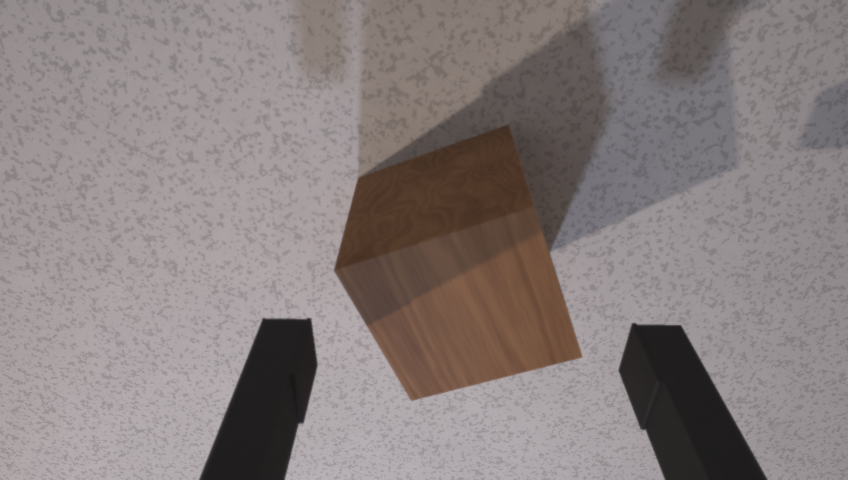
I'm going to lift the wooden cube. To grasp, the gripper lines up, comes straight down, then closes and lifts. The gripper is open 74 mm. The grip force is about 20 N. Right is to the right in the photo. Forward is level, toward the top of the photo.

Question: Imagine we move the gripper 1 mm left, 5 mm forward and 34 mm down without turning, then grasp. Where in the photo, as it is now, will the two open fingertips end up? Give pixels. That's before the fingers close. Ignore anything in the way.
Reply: [331, 247] and [590, 251]

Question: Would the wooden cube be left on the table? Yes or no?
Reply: No
